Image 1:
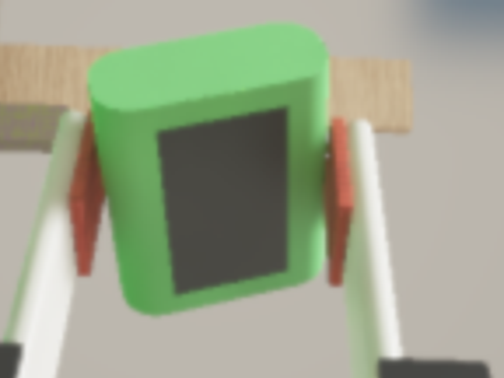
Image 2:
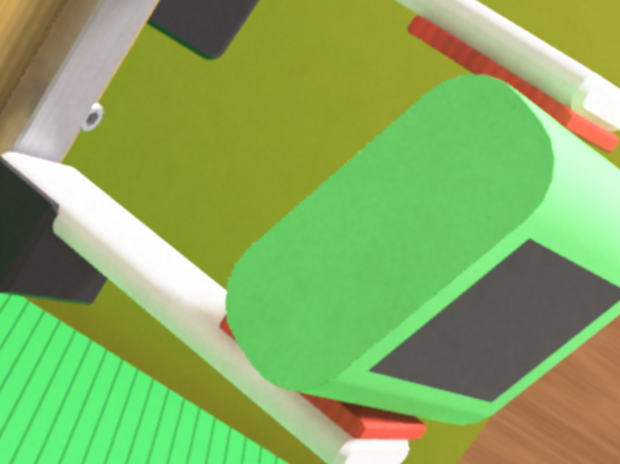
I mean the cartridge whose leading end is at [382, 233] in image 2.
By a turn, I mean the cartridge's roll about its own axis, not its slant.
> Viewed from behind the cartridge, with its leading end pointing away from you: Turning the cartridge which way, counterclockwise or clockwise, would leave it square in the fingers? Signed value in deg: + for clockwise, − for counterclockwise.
16
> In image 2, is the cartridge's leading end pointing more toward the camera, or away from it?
toward
